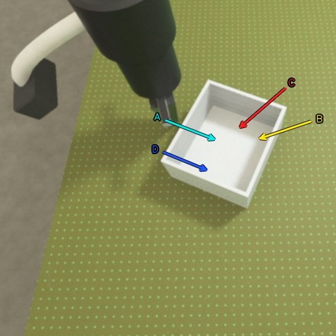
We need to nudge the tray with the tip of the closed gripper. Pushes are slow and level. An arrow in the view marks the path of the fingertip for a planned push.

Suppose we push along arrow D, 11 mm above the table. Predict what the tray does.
It slides, and turns counterclockwise by about 30° (seen from above).

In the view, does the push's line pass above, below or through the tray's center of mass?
Below it

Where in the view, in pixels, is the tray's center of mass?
(227, 145)

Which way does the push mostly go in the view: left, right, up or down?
right

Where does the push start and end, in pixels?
From (163, 152) to (205, 169)
